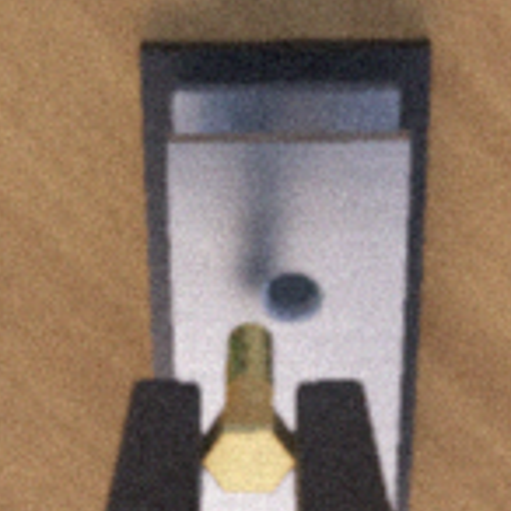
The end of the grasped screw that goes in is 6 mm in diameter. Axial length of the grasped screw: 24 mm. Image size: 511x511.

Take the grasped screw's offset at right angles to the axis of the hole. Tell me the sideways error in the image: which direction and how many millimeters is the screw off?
Left, 5.1 mm
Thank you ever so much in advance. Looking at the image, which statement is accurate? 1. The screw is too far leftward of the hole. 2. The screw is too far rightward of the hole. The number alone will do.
1
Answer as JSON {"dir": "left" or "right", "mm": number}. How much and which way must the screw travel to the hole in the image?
{"dir": "right", "mm": 5.1}
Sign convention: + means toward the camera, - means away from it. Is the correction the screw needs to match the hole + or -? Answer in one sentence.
The correction is +.
